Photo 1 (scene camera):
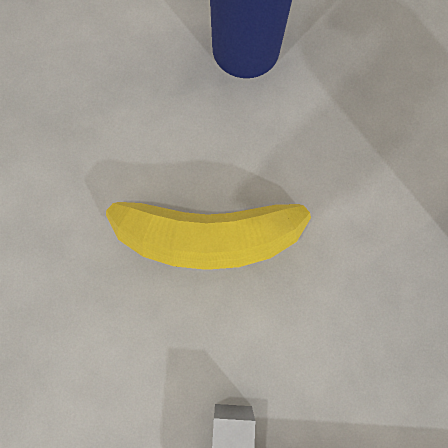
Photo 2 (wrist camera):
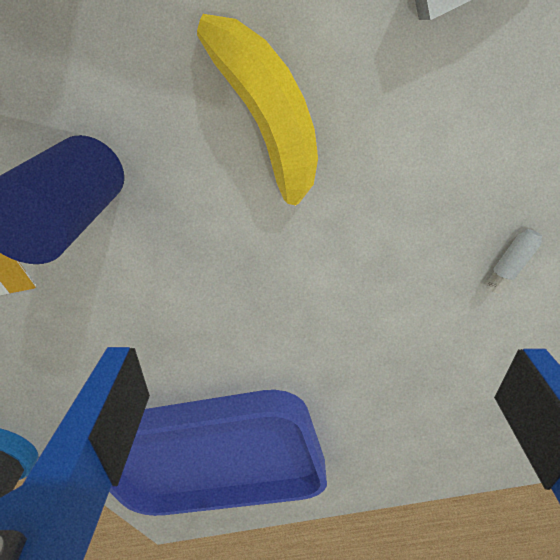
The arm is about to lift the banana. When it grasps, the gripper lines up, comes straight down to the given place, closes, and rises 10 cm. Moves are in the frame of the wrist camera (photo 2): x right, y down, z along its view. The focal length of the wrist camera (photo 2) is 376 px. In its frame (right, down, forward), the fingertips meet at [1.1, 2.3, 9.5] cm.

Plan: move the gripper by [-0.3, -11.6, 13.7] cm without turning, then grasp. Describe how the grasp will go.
It's held firmly, and lifts cleanly.
